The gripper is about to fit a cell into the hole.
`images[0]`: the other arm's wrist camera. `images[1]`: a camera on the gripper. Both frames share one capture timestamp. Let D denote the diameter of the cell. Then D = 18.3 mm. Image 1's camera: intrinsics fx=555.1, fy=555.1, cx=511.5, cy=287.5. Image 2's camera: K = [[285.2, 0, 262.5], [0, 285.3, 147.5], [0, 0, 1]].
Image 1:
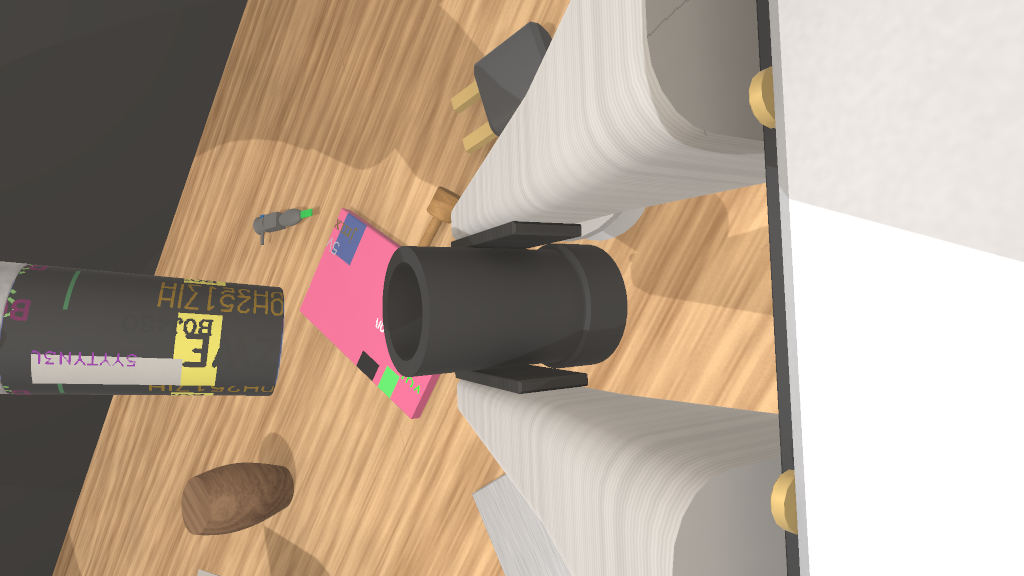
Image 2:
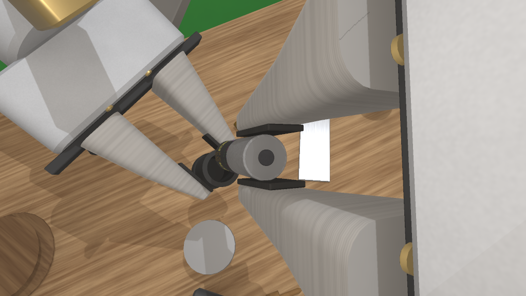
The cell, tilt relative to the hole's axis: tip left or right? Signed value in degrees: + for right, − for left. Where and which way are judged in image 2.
+2
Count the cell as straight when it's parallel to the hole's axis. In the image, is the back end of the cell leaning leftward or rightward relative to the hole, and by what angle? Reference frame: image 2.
Leftward, 2°
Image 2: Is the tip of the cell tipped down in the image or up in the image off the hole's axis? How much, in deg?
up, 7°
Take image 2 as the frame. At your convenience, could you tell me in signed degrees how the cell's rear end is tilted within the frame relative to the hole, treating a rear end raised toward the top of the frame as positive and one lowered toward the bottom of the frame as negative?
-7°
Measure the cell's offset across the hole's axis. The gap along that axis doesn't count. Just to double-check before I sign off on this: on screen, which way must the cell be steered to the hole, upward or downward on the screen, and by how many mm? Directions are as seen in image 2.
Downward, 5.8 mm
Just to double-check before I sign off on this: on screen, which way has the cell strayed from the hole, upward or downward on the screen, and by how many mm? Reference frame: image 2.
Upward, 5.8 mm
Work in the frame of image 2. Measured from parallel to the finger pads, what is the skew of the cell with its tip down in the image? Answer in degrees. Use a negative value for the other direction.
-2
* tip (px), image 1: (277, 341)
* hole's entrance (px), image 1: (403, 311)
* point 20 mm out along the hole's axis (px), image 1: (297, 315)
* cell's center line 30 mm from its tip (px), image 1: (53, 329)
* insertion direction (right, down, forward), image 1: [0.85, -0.01, 0.52]
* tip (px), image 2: (230, 155)
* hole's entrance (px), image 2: (221, 167)
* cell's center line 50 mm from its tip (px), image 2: (254, 156)
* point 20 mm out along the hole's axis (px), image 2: (228, 165)
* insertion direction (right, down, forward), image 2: [-0.36, 0.13, 0.92]
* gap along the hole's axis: 24.1 mm
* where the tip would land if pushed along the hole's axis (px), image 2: (221, 159)
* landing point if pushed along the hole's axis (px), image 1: (411, 333)
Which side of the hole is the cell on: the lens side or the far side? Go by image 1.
the lens side
